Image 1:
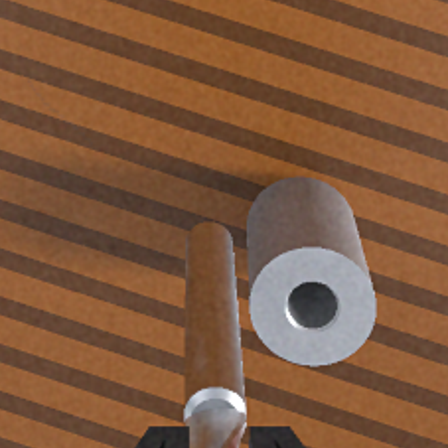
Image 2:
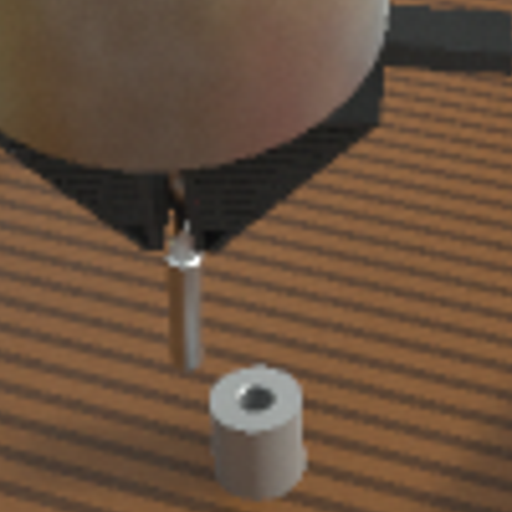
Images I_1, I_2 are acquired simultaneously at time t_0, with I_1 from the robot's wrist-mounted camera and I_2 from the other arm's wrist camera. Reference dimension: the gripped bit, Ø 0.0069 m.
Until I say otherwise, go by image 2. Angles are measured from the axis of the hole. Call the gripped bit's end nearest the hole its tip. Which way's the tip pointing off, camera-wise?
Away from the camera.
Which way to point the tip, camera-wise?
Toward the camera.
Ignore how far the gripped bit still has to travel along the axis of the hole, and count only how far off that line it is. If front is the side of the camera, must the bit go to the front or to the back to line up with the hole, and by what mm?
To the front, 12.6 mm.
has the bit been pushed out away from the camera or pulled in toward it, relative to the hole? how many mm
pushed out away from the camera, 12.6 mm
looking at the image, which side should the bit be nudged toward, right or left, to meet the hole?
right
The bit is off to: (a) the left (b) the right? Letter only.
a
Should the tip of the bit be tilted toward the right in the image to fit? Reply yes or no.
yes
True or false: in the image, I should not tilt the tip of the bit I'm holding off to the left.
True
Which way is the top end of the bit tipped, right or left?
It's tipped right.
